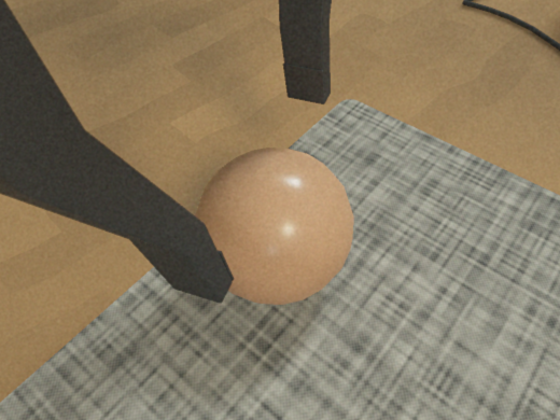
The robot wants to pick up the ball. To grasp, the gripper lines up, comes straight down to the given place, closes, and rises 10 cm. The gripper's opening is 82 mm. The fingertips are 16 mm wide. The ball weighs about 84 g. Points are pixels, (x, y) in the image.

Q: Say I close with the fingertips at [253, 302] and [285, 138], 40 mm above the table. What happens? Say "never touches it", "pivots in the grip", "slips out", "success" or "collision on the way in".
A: success
